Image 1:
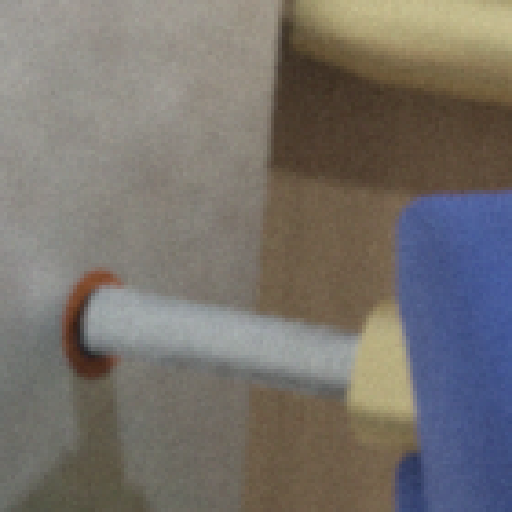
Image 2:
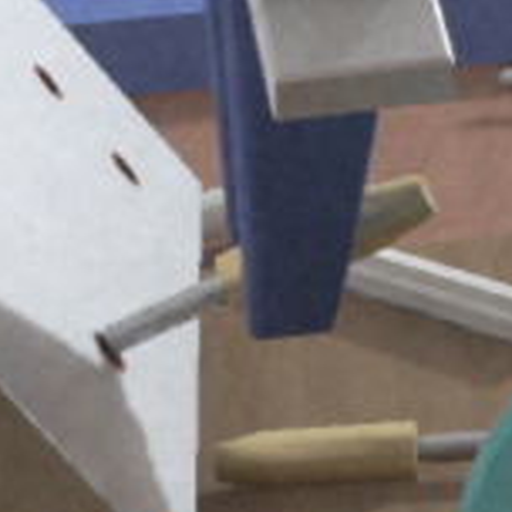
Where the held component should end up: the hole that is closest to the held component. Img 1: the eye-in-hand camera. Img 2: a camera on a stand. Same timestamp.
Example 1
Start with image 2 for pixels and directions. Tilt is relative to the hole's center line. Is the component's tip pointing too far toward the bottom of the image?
No
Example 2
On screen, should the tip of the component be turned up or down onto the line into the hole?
down
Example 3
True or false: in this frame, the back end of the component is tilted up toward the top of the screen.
False
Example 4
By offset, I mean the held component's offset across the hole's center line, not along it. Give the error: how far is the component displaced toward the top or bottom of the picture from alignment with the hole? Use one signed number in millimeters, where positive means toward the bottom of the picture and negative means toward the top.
-1 mm
